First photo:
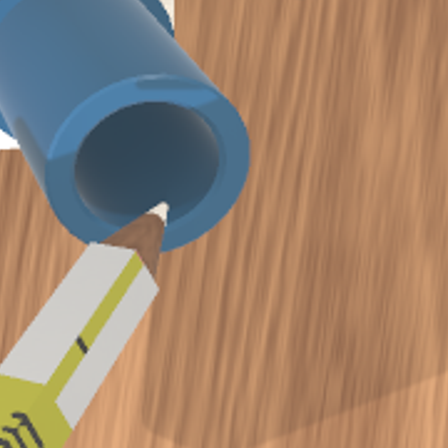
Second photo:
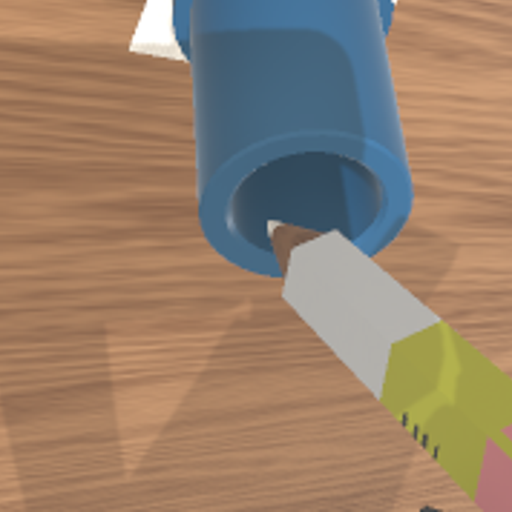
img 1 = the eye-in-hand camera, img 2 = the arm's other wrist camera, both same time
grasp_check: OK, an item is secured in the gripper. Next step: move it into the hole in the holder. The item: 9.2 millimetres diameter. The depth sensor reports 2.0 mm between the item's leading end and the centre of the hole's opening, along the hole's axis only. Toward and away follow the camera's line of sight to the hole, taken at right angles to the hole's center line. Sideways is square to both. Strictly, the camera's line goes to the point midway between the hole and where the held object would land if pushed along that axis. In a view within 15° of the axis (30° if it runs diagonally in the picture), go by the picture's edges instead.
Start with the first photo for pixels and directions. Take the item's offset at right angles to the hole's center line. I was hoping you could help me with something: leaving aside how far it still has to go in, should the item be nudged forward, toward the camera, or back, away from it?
forward
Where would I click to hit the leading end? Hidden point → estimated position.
(163,206)
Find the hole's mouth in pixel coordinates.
(148,169)
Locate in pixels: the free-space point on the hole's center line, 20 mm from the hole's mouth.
(212,261)
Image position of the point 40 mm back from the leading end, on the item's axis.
(39,390)
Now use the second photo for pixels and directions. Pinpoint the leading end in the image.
(271,224)
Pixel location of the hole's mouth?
(307,209)
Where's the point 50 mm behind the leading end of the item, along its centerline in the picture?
(457,402)
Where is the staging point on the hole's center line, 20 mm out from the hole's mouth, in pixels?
(325,364)
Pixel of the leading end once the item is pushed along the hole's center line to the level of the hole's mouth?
(269,210)
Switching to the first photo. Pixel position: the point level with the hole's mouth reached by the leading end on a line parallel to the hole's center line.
(158,198)
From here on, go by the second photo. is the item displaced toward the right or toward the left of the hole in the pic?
toward the left
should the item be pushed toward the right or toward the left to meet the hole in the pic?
toward the right
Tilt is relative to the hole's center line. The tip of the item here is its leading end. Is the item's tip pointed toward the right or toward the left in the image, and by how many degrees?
Toward the left, 16°
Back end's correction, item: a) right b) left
b
